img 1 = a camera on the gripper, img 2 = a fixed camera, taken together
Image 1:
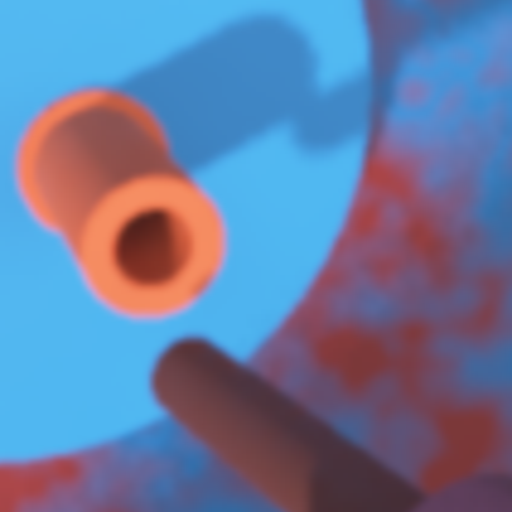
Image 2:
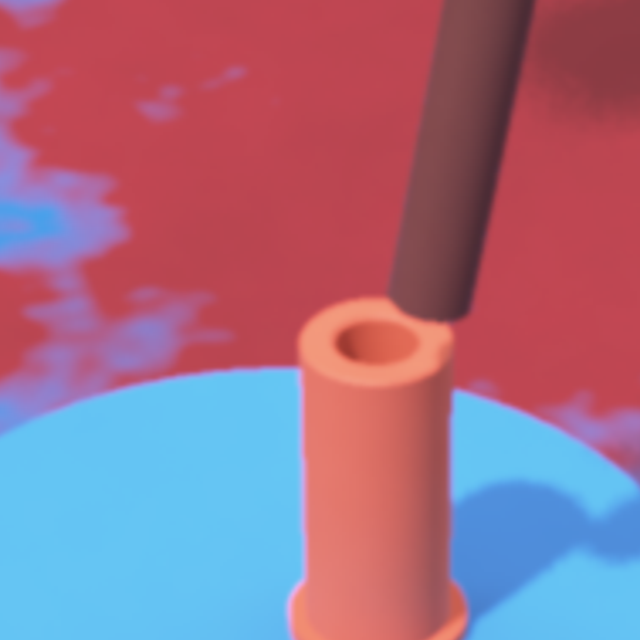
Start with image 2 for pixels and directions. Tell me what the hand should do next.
Swing the held rod's back end 10° left and 6° to the near side, pivoting on its tip. Shift the held rod 5.7 mm left and 10.1 mm to the far side. Then guide it straight in.
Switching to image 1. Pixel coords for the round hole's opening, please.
(154, 248)
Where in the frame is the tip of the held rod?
(185, 373)
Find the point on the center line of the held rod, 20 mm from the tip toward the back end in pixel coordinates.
(266, 436)
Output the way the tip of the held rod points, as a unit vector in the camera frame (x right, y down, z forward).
[-0.50, -0.15, 0.85]
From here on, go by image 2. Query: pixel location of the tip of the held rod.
(428, 305)
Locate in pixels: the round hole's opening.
(376, 339)
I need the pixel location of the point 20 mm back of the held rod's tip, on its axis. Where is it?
(462, 137)
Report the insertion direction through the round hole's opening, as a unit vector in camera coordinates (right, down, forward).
[0.01, 0.75, 0.66]
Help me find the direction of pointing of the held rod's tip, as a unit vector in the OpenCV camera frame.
[-0.17, 0.80, 0.58]
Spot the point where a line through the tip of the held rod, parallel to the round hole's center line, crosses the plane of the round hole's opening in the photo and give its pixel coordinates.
(427, 389)
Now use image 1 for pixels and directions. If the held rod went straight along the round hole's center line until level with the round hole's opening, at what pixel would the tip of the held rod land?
(163, 339)
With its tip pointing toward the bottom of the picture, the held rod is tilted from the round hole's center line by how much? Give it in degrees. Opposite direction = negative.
1
